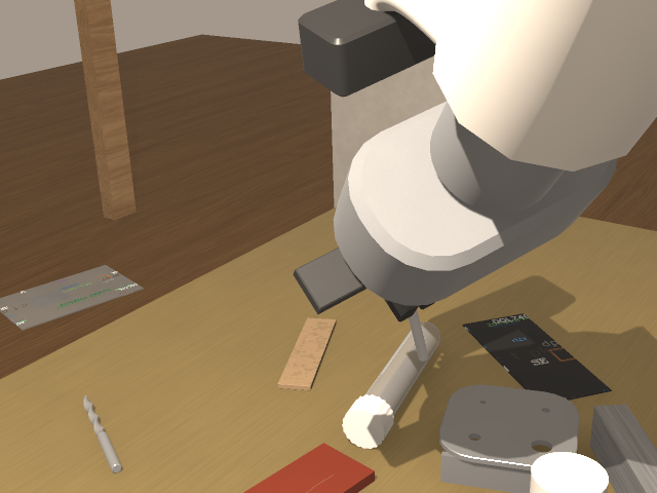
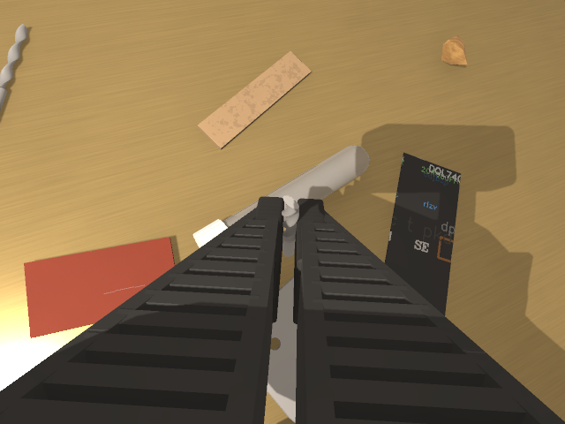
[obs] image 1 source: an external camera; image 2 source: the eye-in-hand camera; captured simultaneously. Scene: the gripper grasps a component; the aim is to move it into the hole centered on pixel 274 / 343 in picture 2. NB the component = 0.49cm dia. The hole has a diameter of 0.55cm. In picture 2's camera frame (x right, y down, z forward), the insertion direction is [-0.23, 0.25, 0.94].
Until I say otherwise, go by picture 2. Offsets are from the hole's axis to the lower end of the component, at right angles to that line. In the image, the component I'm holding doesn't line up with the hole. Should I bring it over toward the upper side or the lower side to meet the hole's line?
lower

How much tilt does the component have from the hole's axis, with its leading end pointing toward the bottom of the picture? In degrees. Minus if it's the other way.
1.7

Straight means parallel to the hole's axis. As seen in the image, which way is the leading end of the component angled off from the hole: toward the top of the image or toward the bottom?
bottom

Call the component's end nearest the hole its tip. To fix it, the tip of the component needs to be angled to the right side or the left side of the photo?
It needs to be angled to the left side.

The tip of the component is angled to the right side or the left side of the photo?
It is angled to the right side.
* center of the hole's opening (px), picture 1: x=474, y=436
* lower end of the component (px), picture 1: x=423, y=358
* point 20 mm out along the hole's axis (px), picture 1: x=476, y=399
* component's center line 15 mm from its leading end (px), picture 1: x=417, y=333
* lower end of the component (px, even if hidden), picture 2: x=288, y=251
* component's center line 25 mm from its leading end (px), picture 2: x=289, y=239
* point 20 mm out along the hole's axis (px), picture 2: x=285, y=348
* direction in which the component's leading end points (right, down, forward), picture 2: [0.01, 0.28, 0.96]
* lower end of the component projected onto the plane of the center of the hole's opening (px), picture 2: x=277, y=258
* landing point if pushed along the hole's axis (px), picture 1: x=423, y=397

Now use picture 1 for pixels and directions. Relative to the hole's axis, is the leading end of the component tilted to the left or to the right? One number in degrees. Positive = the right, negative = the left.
11.6

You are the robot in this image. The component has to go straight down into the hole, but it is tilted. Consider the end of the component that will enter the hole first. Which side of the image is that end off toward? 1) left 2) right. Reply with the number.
2

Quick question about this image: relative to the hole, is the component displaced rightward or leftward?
It's displaced leftward.

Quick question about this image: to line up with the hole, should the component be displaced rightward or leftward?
It should be displaced rightward.
